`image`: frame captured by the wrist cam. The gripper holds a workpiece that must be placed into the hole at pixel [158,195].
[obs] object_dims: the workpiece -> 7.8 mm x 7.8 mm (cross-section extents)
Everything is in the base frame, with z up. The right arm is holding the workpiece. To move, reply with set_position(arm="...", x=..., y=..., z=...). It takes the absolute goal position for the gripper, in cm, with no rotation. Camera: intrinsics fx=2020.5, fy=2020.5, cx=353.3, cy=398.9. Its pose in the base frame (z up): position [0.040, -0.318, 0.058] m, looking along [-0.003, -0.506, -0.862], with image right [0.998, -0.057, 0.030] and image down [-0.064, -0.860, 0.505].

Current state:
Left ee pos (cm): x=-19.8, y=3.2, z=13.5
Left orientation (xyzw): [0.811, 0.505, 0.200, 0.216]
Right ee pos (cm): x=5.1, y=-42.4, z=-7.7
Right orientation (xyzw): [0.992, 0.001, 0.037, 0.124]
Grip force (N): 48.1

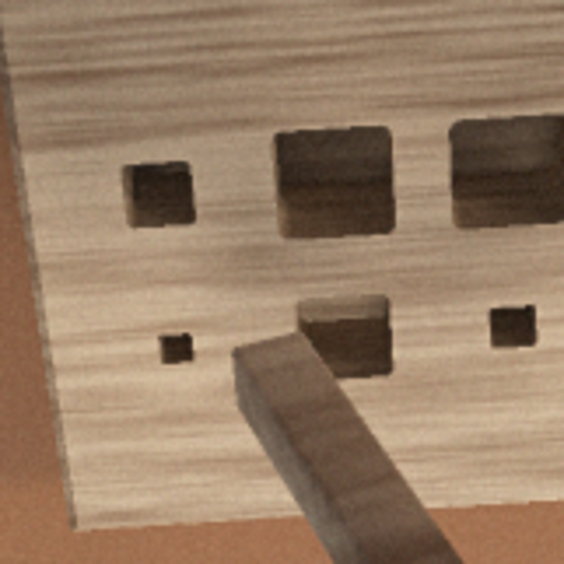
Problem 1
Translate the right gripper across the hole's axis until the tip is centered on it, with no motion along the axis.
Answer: set_position(arm="right", x=3.8, y=-41.9, z=-7.7)
